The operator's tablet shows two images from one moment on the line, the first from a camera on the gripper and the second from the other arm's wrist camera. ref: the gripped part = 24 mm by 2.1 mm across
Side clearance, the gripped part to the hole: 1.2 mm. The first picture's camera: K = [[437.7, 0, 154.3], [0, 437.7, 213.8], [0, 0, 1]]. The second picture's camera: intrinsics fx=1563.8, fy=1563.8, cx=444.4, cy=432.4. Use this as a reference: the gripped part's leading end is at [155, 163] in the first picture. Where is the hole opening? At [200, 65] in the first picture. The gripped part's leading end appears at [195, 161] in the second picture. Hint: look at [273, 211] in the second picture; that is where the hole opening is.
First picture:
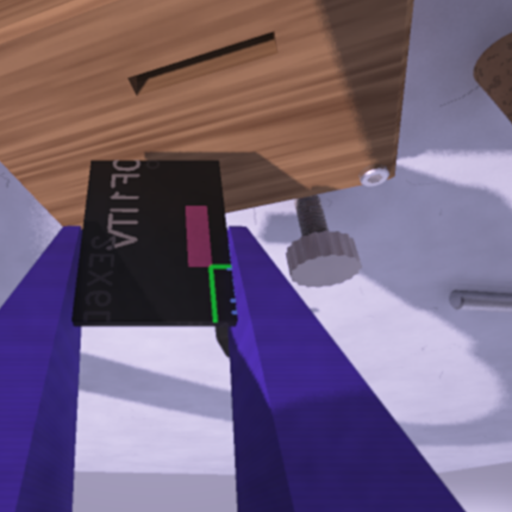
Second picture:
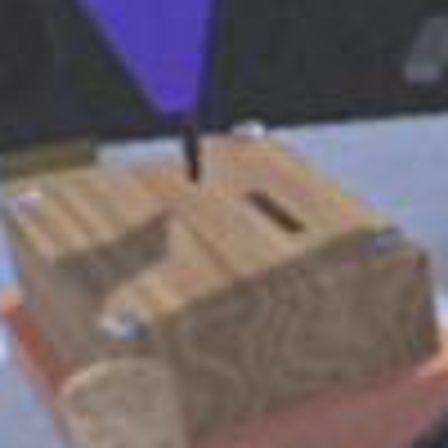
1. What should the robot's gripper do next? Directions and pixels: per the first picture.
Roll the gripped part 20° counterclockwise, as seen from its back end. Shift the gripped part 9.1 mm right and 13.5 mm toward the camera. Then push it straight in.
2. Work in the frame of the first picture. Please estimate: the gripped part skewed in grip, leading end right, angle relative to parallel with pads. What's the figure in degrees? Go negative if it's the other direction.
0
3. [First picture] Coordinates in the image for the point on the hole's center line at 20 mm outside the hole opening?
[208, 147]
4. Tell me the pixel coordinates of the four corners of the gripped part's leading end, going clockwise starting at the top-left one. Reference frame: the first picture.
[90, 159], [219, 159], [217, 167], [92, 167]
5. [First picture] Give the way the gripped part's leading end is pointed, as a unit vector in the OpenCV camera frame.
[0.00, -0.80, 0.60]
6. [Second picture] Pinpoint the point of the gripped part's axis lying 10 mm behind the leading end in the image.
[186, 115]
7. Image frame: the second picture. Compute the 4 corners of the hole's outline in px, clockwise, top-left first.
[240, 195], [259, 189], [309, 229], [289, 235]
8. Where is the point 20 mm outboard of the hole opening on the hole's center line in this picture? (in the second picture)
[256, 119]
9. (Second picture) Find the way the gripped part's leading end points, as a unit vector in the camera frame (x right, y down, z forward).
[0.11, 0.84, 0.53]
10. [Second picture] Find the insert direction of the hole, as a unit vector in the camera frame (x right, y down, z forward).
[0.12, 0.84, 0.53]
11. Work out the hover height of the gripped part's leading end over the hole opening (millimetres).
10.2
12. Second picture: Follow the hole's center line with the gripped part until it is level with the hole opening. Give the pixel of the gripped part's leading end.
[205, 207]
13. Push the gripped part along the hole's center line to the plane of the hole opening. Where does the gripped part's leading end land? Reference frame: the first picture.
[155, 126]
